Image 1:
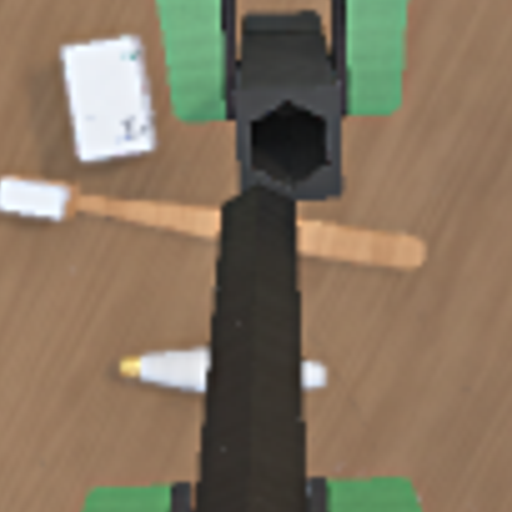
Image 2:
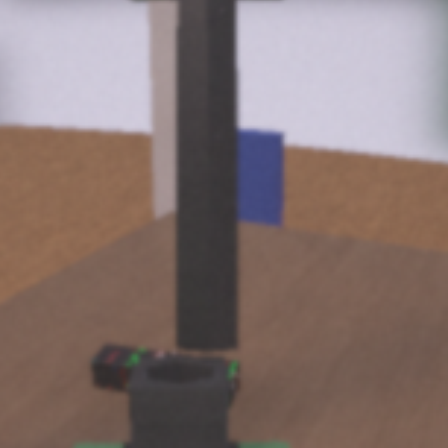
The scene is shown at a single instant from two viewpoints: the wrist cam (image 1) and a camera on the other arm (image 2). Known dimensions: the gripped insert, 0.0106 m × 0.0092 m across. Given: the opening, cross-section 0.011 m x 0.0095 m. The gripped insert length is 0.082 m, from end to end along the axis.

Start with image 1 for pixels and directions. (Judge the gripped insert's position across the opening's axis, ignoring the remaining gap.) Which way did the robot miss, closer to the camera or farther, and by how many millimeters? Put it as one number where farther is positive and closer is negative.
+9.6 mm
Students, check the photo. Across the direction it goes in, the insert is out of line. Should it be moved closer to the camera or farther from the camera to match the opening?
Closer
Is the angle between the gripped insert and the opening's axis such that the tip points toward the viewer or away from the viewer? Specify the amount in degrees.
6° toward
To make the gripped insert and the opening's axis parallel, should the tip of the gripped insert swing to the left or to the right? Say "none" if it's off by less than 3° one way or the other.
none
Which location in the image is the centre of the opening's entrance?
(289, 145)
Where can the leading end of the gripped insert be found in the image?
(260, 221)
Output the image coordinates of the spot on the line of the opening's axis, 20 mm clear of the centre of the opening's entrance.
(293, 198)
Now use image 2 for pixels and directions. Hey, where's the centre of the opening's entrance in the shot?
(179, 370)
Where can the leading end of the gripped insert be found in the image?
(207, 346)
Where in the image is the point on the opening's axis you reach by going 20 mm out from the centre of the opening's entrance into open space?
(176, 226)
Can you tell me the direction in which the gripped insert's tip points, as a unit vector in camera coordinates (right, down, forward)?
[0.00, 1.00, 0.02]
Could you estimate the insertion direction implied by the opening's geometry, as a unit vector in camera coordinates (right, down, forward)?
[0.01, 0.99, 0.13]
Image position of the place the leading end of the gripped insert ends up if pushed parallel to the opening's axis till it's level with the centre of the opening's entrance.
(207, 351)
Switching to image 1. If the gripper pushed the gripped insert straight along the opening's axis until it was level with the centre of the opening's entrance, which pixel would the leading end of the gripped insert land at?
(260, 219)
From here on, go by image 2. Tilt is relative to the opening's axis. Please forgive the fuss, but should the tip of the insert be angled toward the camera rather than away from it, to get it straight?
No
